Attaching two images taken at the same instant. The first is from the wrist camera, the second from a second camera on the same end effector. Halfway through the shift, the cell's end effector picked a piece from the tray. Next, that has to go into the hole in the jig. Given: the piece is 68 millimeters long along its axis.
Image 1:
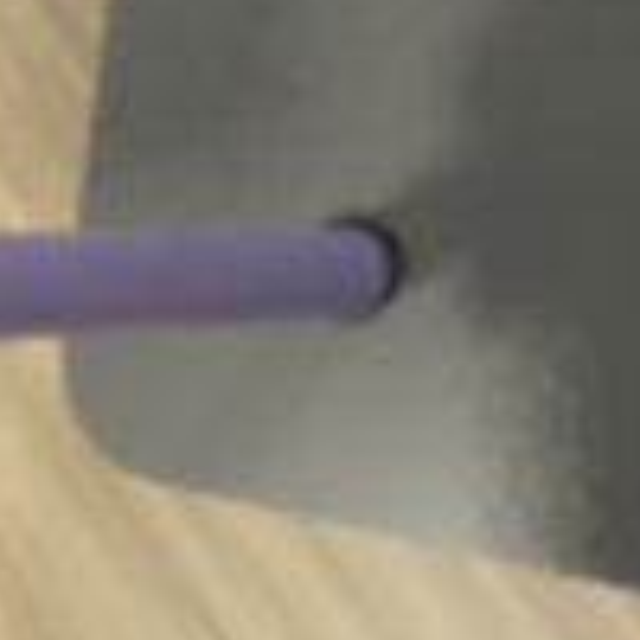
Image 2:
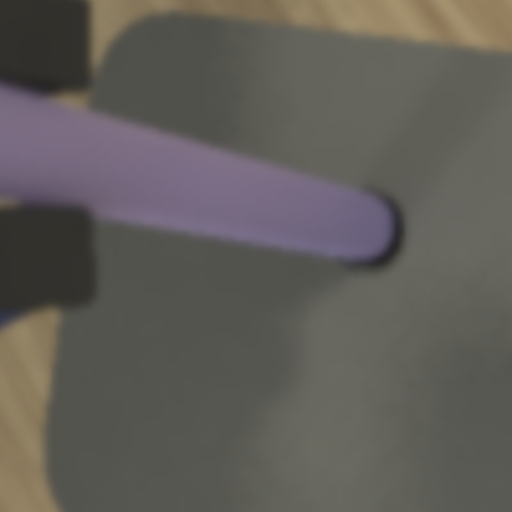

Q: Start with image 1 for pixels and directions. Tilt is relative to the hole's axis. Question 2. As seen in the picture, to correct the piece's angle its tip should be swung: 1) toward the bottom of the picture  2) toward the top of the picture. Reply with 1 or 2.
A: 1
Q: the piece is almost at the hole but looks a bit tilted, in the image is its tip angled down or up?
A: its tip is angled up.
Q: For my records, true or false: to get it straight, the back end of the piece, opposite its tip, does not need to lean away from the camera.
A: True
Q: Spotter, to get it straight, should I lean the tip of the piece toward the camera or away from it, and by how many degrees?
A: Away from the camera, 10°
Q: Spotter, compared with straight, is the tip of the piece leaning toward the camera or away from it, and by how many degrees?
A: Toward the camera, 10°
